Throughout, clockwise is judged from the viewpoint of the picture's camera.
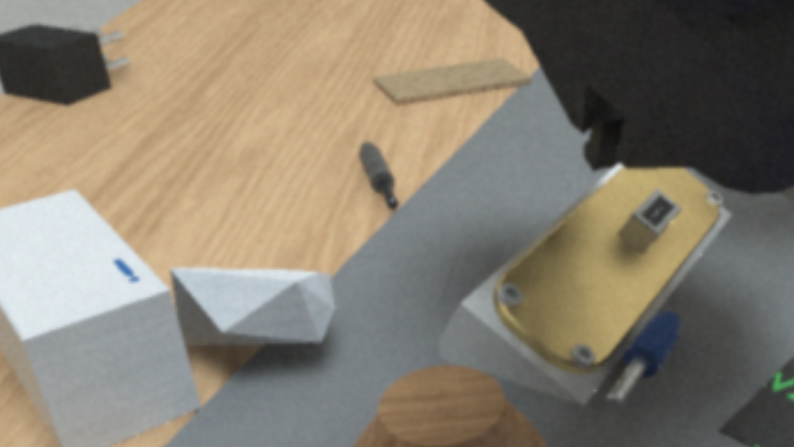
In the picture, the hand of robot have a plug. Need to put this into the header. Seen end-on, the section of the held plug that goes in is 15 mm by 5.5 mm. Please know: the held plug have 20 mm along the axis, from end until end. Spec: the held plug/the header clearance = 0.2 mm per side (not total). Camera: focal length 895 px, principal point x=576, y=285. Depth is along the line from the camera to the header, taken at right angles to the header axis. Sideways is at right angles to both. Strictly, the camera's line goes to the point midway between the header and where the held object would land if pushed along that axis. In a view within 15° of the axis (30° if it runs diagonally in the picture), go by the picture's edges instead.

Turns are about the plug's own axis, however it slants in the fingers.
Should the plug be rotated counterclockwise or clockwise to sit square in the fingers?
counterclockwise
